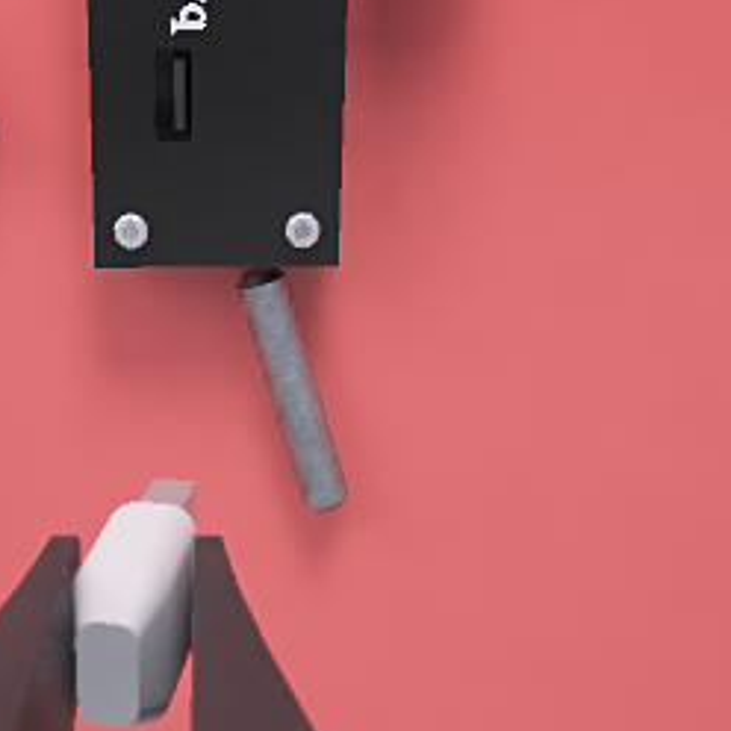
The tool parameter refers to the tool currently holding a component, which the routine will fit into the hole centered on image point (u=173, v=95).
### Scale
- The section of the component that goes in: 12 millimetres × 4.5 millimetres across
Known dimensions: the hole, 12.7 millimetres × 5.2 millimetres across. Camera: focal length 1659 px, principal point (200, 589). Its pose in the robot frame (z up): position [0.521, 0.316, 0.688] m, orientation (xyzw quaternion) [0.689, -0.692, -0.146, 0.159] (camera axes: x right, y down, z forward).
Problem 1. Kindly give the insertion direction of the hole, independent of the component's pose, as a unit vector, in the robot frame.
[0.00, 0.00, -1.00]

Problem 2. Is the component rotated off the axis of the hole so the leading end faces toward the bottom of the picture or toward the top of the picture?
Down

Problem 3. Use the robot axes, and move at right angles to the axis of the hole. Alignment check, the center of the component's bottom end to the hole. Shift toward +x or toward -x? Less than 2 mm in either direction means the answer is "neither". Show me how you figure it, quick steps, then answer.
Move to the right ≈ 0.4 mm, along [0.00, -1.00, 0.00]
Move toward the bottom of the picture ≈ -31.1 mm, along [-1.00, 0.00, 0.00]
x: 0.4 × 0.0 + -31.1 × -1.0 = 31.1 mm
=> +x

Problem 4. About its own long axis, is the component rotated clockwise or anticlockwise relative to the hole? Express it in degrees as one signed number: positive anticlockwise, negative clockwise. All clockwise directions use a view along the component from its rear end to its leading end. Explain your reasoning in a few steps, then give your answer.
Across its leading end, its midline runs from (153, 532) to (196, 535)
Matched to the hole, that would run from (153, 532) to (196, 535)
So it's rolled about 0°
=> 0

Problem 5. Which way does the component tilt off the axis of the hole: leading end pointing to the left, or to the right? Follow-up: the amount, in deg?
Right, 10°

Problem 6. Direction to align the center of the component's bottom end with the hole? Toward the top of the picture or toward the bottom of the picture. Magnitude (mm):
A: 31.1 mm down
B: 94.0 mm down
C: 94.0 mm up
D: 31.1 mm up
D

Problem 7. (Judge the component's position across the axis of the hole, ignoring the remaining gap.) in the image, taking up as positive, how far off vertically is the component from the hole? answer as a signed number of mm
-31.1 mm

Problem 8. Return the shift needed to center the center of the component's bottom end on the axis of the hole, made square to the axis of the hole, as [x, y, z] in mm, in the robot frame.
[31.1, -0.4, 0.0]

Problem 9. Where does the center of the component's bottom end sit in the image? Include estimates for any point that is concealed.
(175, 533)

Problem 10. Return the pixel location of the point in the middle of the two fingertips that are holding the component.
(138, 590)

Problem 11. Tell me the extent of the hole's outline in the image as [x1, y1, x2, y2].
[154, 48, 191, 141]

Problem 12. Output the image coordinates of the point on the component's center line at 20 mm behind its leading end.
(137, 611)

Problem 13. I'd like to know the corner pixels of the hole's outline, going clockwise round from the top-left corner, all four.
(154, 49), (191, 48), (191, 141), (155, 141)

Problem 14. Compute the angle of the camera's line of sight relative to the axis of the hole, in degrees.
8°

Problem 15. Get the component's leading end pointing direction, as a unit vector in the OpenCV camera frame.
[0.16, -0.39, 0.91]

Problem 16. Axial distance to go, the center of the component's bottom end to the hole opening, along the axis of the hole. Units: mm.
Hard to tell when looking along the axis: roughly 82 to 108 mm. A look from the side would settle it.

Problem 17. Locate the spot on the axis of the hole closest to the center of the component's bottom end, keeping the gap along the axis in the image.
(176, 233)

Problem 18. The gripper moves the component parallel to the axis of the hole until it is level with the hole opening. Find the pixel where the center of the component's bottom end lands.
(172, 309)

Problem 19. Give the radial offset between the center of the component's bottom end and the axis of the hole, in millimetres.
31.1 mm
